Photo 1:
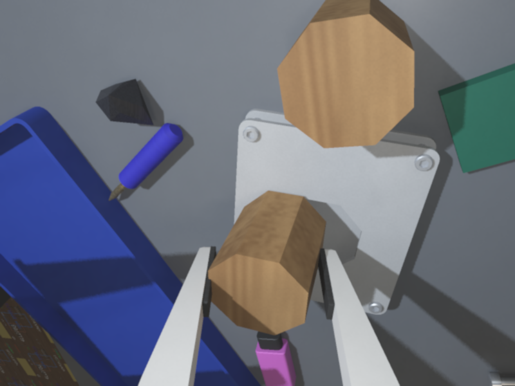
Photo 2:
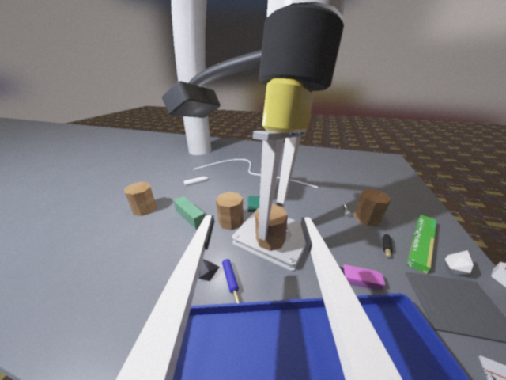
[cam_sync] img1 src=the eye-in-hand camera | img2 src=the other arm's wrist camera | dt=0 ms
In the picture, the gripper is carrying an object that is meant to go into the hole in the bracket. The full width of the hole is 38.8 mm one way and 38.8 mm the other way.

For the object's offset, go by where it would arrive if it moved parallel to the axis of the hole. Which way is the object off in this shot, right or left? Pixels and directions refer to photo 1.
It's off to the left.
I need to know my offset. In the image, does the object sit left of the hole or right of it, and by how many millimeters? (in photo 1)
Left of it, 14.8 mm
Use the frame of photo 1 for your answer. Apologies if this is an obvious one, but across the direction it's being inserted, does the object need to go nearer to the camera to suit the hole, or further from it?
further
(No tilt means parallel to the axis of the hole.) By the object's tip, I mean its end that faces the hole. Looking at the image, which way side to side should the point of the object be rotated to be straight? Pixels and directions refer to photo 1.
Left
